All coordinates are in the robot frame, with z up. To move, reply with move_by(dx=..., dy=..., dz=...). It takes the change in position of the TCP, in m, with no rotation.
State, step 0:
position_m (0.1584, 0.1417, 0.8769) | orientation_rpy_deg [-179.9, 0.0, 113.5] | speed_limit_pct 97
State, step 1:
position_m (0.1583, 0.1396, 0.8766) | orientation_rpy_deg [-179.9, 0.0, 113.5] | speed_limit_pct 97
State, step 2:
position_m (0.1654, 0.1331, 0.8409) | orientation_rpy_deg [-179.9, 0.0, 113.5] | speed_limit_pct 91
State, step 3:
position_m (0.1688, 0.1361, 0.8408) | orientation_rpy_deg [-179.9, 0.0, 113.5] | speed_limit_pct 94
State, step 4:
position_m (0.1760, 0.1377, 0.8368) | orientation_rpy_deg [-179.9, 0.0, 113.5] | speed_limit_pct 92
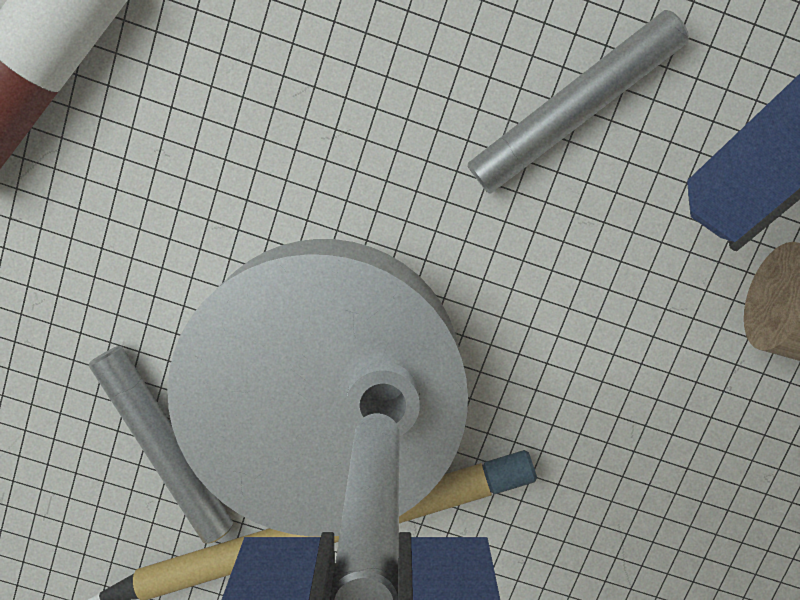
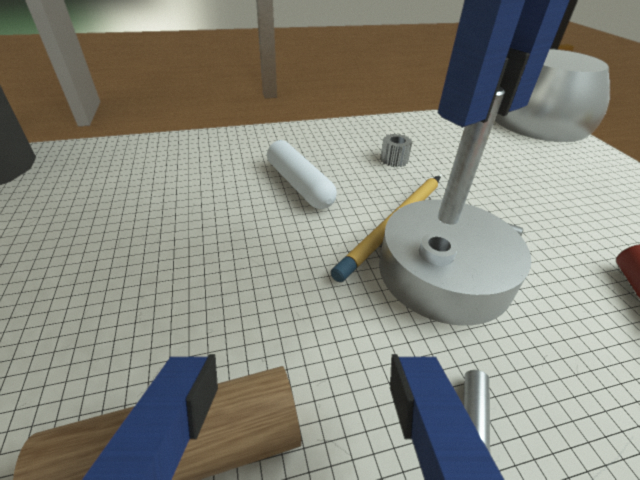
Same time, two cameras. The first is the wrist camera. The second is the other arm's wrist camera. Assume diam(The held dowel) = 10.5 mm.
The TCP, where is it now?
(0.1760, 0.1377, 0.8368)
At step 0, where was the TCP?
(0.1584, 0.1417, 0.8769)
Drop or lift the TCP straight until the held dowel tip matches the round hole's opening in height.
move_by(dx=0.0000, dy=0.0000, dz=-0.0159)
